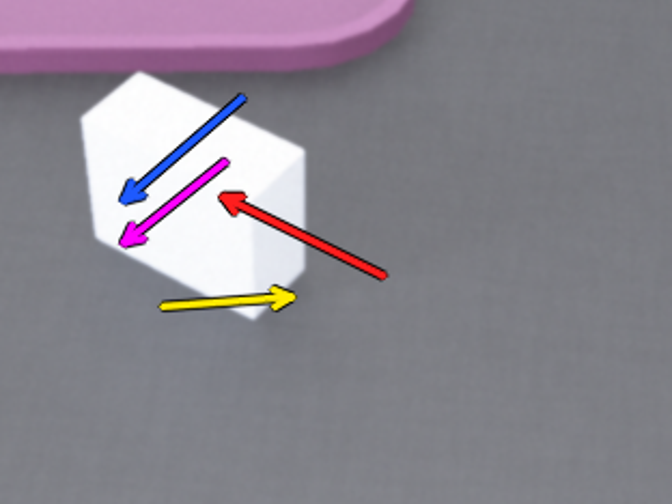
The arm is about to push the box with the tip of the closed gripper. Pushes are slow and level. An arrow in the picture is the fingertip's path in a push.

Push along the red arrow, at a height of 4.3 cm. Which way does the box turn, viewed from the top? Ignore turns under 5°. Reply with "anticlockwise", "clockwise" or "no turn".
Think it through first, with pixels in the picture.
The push goes from (383, 275) to (223, 196).
In the picture, it goes mostly left.
The center of mass is at (196, 195). Projected to the push's height, it's at (193, 152).
The push's line passes below the center of mass.
Pushing left, below the center of mass, turns it clockwise.
Answer: clockwise
